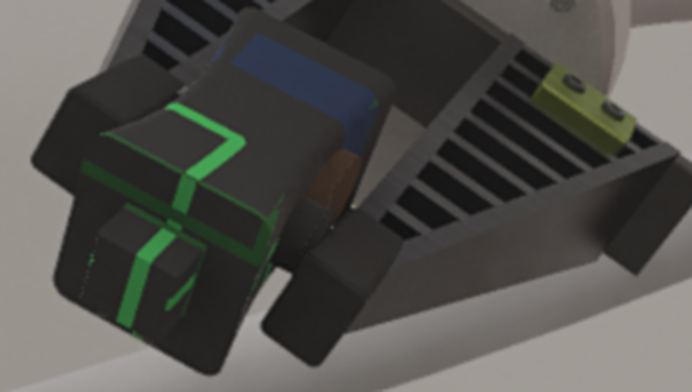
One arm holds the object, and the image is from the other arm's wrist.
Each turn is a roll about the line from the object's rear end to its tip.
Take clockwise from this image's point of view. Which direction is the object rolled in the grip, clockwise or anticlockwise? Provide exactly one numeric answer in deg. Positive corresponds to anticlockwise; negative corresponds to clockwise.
9.2

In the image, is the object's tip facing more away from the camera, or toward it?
Toward
